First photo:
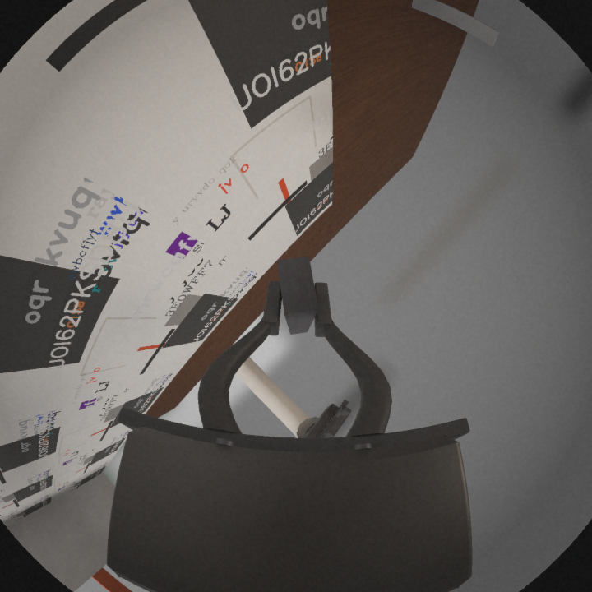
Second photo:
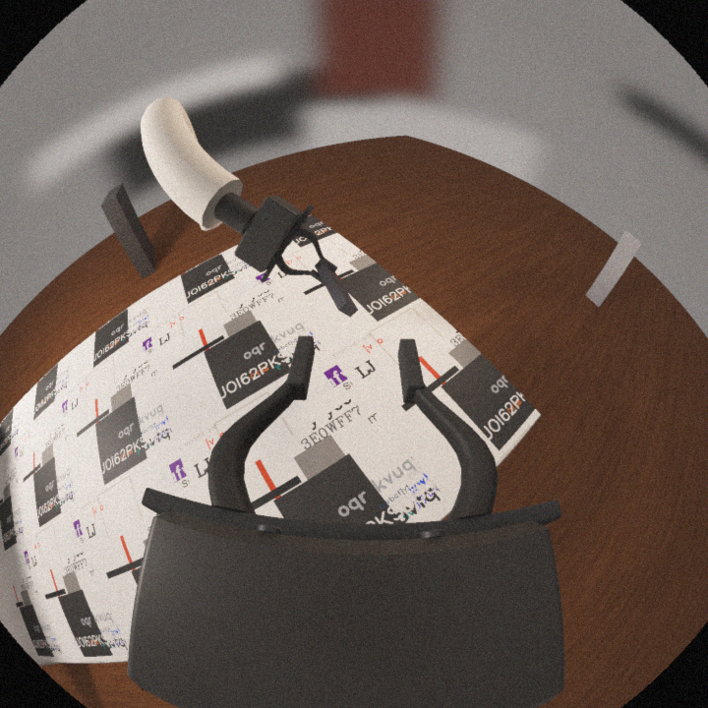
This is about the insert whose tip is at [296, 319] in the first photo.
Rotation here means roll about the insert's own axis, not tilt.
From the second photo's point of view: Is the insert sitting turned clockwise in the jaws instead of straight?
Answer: Yes
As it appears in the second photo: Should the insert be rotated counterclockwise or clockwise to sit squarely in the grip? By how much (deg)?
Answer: Counterclockwise, 10°
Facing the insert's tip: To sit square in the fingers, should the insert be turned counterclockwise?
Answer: Yes
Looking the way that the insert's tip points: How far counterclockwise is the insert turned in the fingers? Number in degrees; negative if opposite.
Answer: 10
